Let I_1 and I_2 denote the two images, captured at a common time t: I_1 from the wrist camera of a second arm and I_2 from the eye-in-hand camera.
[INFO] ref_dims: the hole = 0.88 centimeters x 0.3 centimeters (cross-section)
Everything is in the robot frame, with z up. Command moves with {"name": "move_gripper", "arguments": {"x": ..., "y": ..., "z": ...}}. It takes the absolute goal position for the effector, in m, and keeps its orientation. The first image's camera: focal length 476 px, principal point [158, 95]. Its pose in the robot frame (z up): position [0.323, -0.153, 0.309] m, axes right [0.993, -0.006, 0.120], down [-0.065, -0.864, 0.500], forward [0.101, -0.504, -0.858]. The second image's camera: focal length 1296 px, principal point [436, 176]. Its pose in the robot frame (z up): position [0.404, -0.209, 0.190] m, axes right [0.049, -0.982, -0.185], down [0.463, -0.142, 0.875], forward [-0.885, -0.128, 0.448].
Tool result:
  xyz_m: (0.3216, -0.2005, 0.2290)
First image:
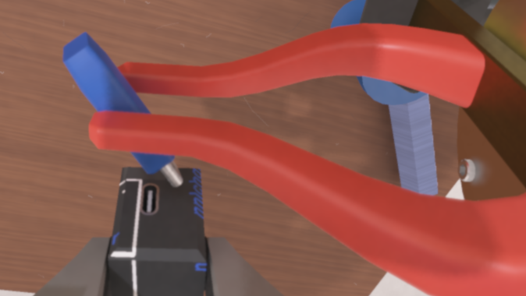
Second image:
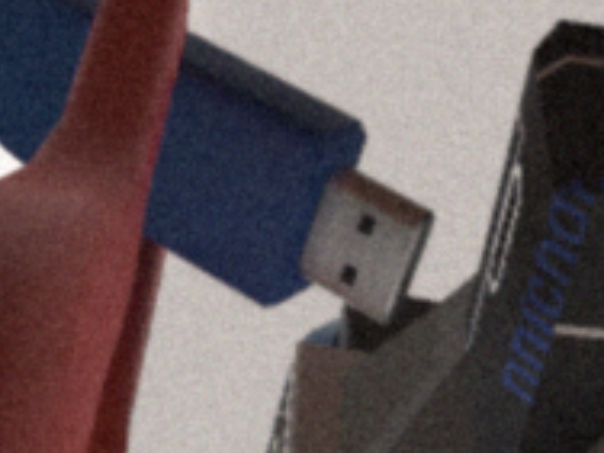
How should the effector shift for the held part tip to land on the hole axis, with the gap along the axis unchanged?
{"name": "move_gripper", "arguments": {"x": 0.3161, "y": -0.2005, "z": 0.2284}}
